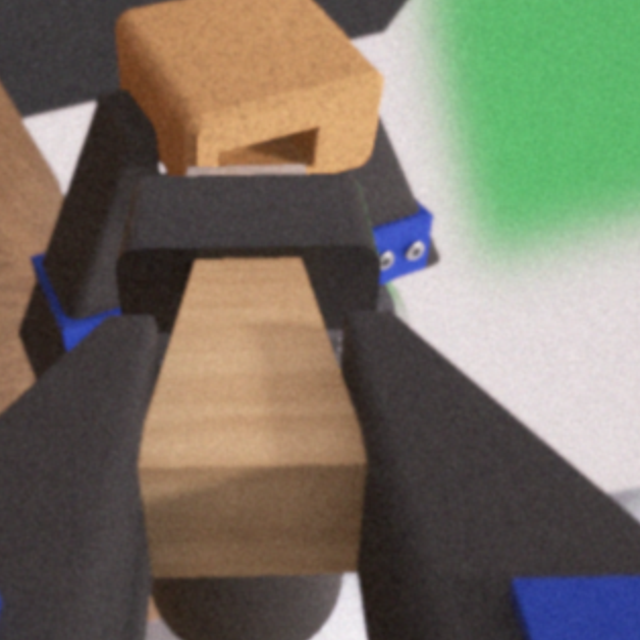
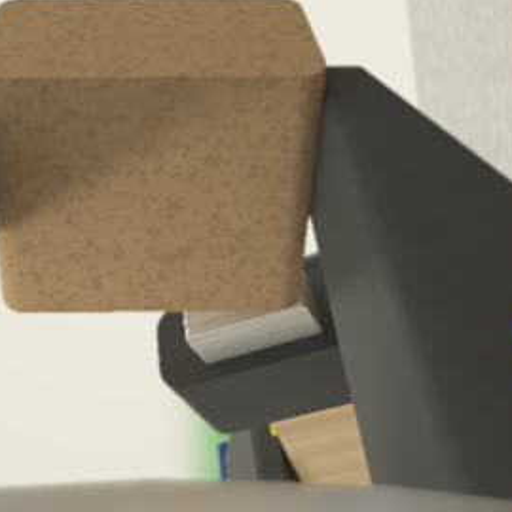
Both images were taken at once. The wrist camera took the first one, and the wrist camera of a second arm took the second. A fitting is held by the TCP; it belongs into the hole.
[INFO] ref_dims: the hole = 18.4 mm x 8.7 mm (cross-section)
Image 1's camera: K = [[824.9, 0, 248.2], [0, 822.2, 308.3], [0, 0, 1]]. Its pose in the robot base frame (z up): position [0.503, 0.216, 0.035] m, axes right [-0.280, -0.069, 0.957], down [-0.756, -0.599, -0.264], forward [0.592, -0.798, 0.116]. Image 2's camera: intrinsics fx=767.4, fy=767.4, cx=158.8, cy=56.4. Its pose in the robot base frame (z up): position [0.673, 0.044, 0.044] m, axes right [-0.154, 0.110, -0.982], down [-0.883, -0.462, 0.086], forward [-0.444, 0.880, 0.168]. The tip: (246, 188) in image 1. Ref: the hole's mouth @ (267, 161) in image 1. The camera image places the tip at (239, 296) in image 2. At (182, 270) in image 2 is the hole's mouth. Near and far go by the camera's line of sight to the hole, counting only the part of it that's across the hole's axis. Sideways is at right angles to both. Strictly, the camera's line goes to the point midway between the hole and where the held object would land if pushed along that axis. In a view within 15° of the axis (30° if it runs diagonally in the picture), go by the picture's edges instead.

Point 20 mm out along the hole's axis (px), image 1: (324, 239)
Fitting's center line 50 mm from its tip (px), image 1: (250, 406)
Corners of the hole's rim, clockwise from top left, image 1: (217, 154), (318, 127), (312, 167), (217, 194)
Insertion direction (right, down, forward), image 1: [-0.43, -0.71, 0.57]
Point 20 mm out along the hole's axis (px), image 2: (180, 375)
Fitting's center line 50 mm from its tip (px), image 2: (332, 421)
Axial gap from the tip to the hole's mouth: 9.3 mm
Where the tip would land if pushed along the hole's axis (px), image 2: (242, 245)
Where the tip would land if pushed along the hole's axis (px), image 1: (222, 152)
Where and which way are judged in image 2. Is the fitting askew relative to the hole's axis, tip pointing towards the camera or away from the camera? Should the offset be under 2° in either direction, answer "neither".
Towards
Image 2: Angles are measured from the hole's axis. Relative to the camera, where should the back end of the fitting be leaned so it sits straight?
Toward the camera
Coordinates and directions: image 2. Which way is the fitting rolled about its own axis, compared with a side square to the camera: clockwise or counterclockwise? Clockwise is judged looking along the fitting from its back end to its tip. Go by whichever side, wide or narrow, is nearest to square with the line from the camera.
Counterclockwise
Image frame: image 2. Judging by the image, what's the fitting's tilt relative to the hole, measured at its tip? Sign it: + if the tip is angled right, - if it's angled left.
-23°
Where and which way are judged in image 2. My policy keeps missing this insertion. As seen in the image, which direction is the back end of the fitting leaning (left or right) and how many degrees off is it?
Right, 23 degrees
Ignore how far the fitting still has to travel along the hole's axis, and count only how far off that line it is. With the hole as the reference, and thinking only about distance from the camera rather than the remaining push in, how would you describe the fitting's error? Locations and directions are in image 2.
Further from the camera than the target
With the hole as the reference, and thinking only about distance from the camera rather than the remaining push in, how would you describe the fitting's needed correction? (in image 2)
Closer to the camera
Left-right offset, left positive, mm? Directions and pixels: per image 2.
-7.9 mm
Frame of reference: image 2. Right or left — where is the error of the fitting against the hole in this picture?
Right
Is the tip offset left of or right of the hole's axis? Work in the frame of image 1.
Left
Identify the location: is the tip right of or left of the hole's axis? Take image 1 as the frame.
Left
